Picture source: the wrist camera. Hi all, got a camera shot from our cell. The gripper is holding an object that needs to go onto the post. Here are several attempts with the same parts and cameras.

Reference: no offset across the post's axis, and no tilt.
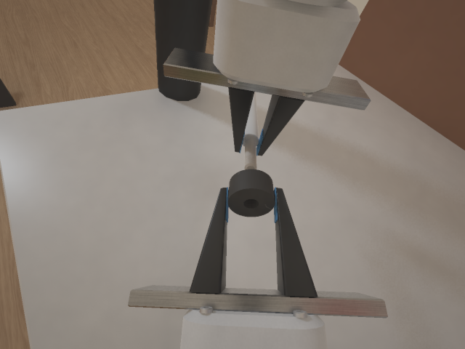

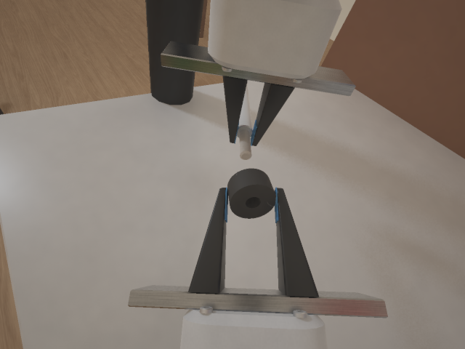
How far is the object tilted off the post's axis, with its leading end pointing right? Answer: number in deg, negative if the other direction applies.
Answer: -7

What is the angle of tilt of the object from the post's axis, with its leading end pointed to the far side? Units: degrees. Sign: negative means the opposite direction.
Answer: 5
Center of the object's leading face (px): (248,185)
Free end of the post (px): (245,156)
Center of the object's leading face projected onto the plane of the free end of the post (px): (246,161)

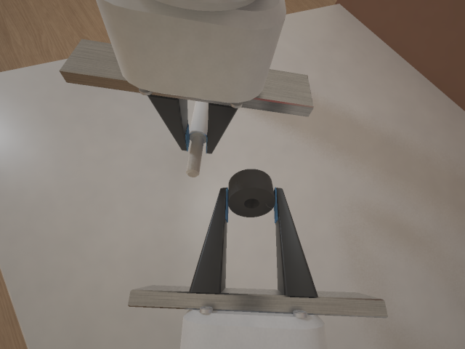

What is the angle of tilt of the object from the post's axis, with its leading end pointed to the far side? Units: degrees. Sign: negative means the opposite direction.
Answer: 14
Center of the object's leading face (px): (250,184)
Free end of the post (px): (192,174)
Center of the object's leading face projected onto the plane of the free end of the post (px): (250,179)

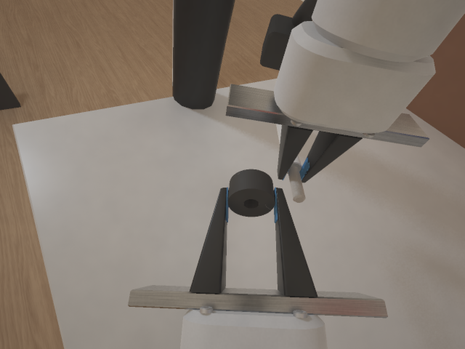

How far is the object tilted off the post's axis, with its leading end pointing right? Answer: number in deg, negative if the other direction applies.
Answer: 0

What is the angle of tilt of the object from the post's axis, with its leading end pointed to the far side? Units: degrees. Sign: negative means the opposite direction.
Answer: 0
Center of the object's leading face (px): (251,184)
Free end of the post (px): (299,200)
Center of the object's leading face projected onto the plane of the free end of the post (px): (250,182)

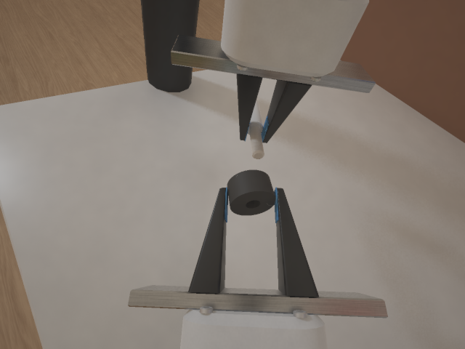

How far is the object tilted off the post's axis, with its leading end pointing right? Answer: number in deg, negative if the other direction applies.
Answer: -6

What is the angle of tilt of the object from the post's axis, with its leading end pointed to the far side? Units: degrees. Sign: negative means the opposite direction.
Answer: -5
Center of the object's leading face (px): (248,183)
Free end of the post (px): (258,156)
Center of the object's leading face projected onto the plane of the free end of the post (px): (246,159)

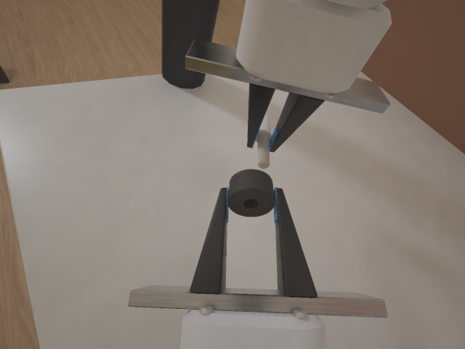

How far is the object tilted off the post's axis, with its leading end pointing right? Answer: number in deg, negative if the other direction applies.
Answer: -1

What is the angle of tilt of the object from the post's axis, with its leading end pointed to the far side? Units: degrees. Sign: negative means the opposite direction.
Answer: 3
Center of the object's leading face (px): (250,184)
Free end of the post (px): (263,165)
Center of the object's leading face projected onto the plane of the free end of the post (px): (251,165)

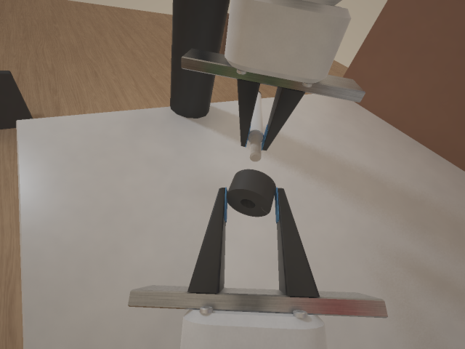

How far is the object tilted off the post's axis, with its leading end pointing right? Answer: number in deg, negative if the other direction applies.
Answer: 14

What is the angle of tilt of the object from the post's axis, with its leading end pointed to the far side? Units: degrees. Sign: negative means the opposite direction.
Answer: -11
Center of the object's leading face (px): (254,183)
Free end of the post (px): (255,158)
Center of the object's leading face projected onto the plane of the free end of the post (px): (254,160)
